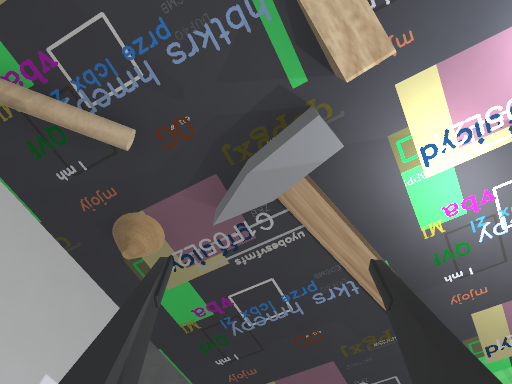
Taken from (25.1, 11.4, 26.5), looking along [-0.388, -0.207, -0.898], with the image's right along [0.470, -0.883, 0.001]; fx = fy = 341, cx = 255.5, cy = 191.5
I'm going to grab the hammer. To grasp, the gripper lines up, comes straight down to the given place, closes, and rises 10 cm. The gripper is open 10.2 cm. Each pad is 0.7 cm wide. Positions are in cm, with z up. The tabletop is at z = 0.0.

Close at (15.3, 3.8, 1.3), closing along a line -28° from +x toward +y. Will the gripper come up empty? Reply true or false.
false
